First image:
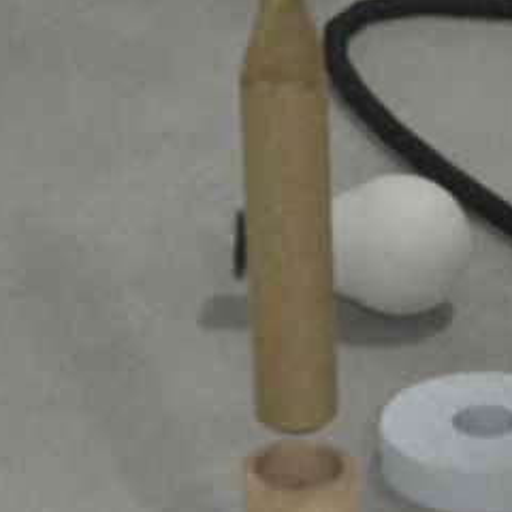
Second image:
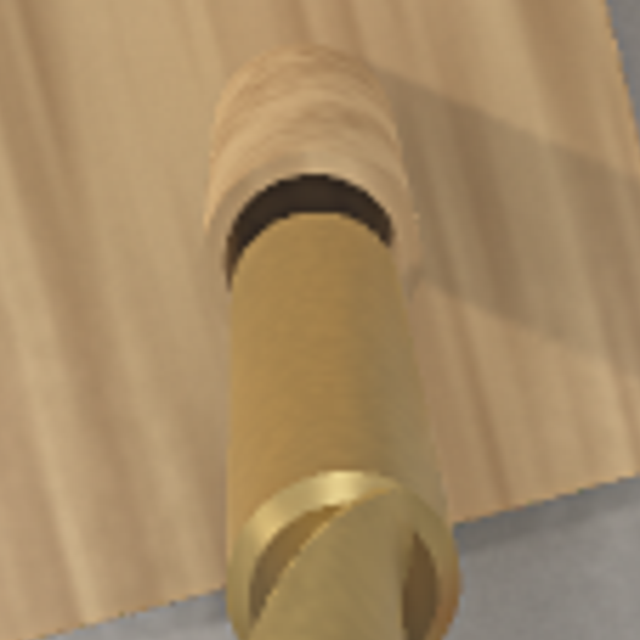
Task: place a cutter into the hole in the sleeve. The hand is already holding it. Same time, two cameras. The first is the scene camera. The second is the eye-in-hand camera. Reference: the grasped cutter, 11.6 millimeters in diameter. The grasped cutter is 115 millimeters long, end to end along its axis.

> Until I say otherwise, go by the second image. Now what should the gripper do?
It's lined up and straight, so slide it straight in.
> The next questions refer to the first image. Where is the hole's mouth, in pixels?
(298, 467)
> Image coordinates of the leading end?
(296, 418)
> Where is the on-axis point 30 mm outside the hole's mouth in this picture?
(292, 273)
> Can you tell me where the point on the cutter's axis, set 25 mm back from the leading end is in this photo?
(290, 254)
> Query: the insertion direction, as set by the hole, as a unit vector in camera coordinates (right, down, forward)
[-0.03, 0.86, 0.52]
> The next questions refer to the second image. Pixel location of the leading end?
(315, 289)
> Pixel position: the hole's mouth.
(312, 258)
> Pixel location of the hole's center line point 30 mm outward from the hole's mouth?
(321, 396)
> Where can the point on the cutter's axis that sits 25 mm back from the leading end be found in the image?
(327, 411)
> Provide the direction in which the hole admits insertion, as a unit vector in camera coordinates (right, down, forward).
[-0.11, -0.08, 0.99]
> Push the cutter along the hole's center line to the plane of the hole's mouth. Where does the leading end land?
(313, 259)
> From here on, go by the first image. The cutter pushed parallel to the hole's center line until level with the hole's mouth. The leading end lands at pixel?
(298, 466)
